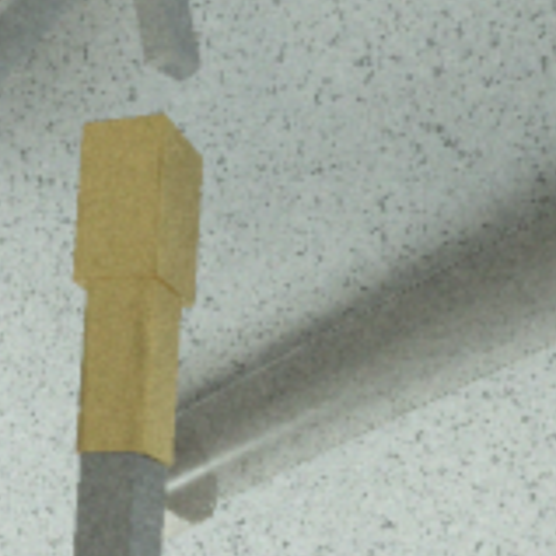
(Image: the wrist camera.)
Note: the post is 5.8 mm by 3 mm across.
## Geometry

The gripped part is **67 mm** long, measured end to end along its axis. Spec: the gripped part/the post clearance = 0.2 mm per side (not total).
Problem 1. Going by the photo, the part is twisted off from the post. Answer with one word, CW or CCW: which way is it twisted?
CW
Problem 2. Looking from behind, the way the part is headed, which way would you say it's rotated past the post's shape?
Clockwise.
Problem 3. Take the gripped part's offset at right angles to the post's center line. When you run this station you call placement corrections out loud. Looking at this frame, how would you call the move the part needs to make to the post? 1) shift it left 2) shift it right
2
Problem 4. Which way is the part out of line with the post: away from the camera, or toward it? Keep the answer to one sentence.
It is out of line toward the camera.
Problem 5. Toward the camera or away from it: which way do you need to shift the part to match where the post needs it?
Away
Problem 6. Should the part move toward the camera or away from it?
away
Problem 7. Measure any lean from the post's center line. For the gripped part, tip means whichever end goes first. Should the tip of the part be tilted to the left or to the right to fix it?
The tip should be tilted to the left.
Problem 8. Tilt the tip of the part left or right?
Left
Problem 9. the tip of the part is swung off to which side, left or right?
right
